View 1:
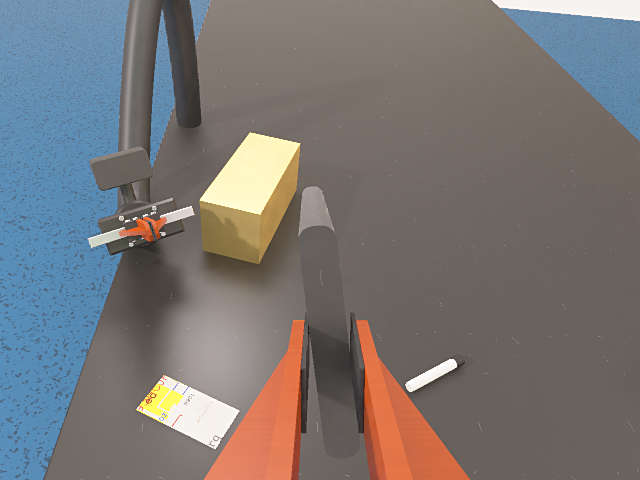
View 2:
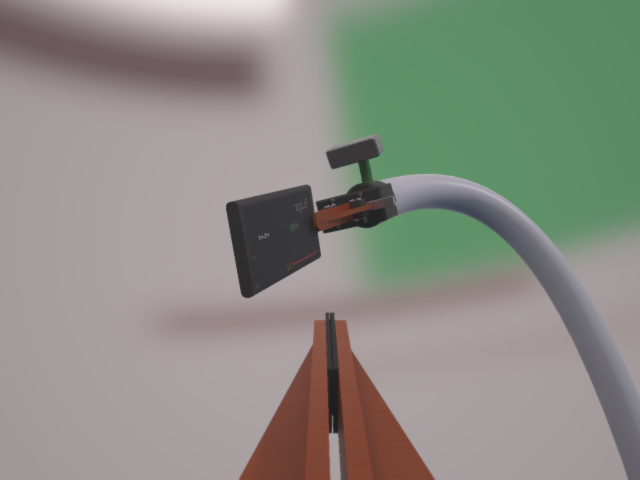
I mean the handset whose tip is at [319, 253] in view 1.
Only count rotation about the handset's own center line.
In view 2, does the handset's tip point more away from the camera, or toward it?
toward

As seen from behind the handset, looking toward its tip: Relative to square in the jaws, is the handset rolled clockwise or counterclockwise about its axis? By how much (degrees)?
counterclockwise, 7 deg

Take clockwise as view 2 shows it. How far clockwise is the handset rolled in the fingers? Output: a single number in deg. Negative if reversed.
7

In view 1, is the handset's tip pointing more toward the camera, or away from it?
away

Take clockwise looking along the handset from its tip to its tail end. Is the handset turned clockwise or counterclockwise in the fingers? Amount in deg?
clockwise, 7 deg
